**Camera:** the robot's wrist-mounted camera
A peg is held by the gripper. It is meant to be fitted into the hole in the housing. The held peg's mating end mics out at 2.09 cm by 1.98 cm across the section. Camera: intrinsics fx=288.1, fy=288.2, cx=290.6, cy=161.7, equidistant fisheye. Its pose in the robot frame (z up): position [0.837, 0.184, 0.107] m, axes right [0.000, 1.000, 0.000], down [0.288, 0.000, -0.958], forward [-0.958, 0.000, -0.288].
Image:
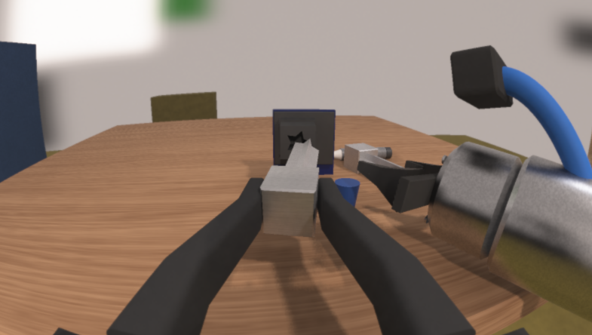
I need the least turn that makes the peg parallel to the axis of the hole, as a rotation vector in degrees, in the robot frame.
[0, -4, 8]
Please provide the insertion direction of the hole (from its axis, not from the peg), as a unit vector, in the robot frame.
[-1.00, 0.00, 0.00]
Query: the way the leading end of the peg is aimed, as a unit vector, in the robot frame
[-0.99, 0.13, 0.07]
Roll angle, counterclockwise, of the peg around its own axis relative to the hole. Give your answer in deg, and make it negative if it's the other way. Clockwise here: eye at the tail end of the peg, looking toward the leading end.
0
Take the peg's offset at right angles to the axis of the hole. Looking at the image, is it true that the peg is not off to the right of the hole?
No
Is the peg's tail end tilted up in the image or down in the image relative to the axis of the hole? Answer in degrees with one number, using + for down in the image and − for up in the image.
4
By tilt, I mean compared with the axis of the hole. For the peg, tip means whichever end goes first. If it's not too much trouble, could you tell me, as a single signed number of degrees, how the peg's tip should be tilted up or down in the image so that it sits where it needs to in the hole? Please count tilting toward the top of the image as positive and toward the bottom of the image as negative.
-4°
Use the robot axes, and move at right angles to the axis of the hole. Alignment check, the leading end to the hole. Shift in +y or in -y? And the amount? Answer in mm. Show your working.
Move right ≈ -6.2 mm, along [0.00, 1.00, 0.00]
Move down in the image ≈ -0.9 mm, along [0.00, 0.00, -1.00]
y: -6.2 × 1.0 + -0.9 × 0.0 = -6.2 mm
So: -y, 6.2 mm
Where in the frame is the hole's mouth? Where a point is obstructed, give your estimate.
(297, 142)
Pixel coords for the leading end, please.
(305, 150)
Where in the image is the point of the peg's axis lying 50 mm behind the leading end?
(299, 172)
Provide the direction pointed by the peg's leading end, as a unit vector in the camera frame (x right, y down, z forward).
[0.13, -0.35, 0.93]
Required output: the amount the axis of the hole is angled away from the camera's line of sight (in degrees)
13 deg
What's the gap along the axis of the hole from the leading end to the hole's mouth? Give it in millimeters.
Unclear when looking along the axis: about 0 to 28 mm. A look from the side would help.
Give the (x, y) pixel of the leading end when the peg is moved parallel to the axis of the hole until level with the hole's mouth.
(304, 143)
